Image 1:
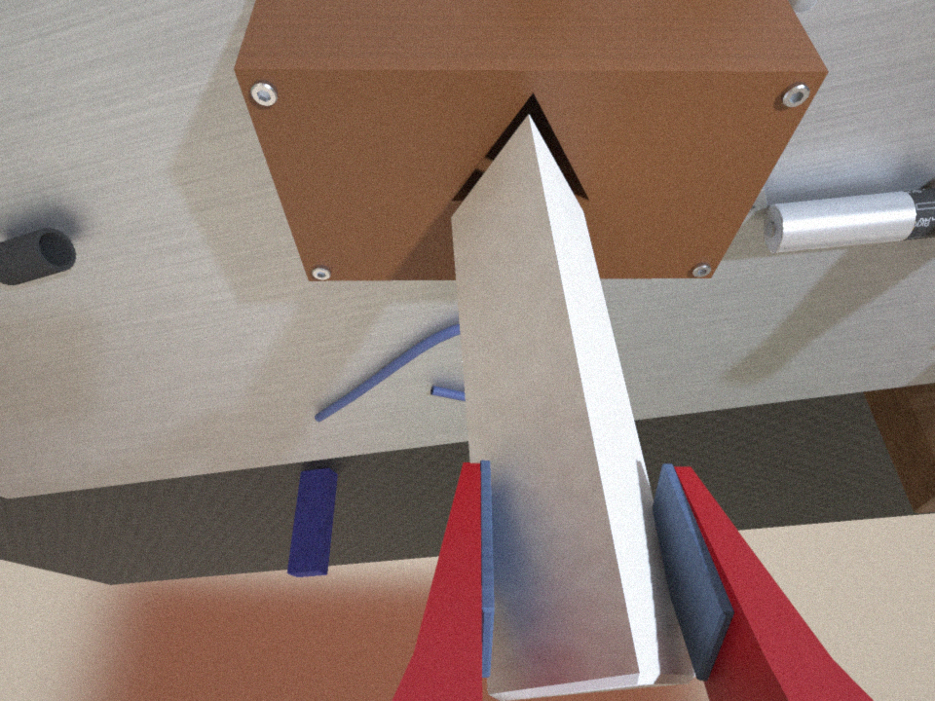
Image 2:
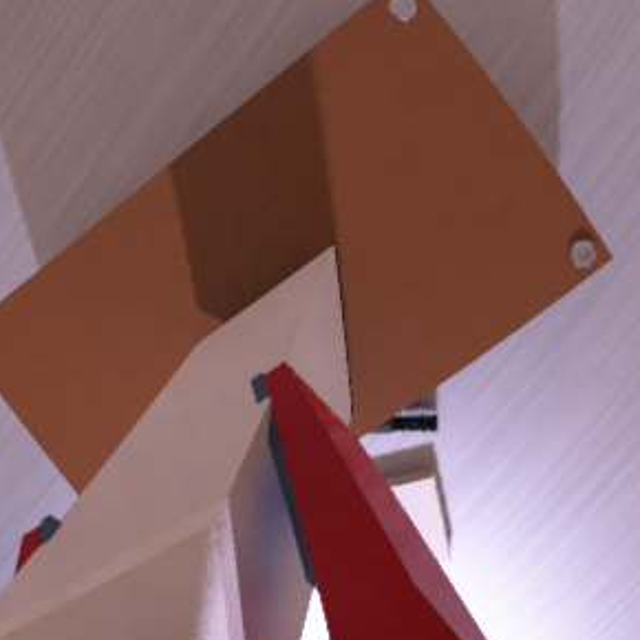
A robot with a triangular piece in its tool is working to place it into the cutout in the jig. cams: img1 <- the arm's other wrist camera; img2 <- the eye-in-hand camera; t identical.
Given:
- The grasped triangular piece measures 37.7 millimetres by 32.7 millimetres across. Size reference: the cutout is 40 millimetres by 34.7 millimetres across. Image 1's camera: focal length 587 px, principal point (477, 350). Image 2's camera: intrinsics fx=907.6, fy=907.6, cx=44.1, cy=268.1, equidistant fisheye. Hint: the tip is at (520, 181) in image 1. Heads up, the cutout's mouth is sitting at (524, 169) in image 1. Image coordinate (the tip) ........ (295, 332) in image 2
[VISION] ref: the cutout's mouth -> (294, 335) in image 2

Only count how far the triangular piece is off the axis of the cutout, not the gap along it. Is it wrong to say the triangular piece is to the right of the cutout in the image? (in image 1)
Yes
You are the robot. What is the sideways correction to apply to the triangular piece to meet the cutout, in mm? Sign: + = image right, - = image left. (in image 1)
+1.4 mm
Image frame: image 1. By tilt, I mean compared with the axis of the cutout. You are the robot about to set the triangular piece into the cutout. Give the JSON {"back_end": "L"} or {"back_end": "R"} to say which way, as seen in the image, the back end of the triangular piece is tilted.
{"back_end": "R"}
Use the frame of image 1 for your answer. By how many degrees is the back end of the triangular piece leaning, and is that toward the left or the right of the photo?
3.0°, toward the right.
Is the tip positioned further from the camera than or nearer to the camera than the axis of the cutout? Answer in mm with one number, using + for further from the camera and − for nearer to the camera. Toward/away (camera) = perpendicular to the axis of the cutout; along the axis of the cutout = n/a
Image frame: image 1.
+0.8
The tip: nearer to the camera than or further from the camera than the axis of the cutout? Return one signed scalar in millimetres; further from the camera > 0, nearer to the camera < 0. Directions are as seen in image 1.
+0.8
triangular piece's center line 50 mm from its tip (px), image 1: (546, 336)
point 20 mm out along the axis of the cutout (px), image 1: (529, 223)
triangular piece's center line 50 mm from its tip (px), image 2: (257, 418)
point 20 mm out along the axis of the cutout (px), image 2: (286, 360)
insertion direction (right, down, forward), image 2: [0.34, -0.19, 0.92]
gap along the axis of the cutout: 3.8 mm
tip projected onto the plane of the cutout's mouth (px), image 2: (296, 328)
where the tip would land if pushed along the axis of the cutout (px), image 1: (519, 172)
